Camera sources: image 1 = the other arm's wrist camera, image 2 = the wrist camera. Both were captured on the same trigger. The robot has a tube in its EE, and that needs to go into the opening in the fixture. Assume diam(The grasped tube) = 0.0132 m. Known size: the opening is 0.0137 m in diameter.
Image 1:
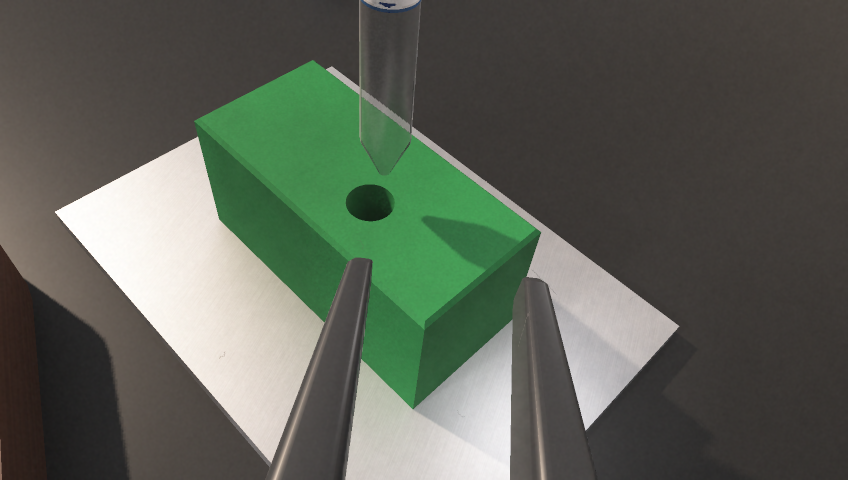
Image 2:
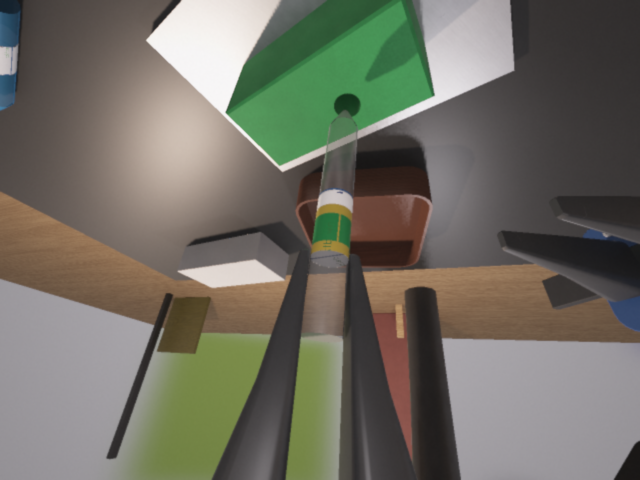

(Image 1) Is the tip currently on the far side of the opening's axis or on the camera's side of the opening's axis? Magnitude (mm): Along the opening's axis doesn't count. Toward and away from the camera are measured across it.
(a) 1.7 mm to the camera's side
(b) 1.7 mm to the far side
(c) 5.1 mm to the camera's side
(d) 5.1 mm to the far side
b
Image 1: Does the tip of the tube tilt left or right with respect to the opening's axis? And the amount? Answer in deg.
Right, 0.2°
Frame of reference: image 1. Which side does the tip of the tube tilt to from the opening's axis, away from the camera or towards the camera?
Towards
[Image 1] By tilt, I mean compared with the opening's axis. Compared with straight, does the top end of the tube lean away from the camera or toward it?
away
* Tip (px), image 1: (384, 171)
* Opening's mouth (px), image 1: (370, 202)
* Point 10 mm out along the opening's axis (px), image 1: (370, 177)
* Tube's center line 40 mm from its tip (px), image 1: (388, 43)
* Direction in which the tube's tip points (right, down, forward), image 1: [-0.07, 0.64, 0.77]
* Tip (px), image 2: (345, 113)
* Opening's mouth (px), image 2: (347, 106)
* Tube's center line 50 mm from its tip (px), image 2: (336, 195)
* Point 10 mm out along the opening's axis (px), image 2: (346, 119)
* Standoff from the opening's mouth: 11.0 mm
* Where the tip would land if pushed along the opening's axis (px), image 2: (346, 98)
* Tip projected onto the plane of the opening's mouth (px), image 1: (383, 198)
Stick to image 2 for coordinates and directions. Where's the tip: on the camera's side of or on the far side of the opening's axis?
Camera's side
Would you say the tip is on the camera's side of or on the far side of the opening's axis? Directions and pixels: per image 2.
Camera's side
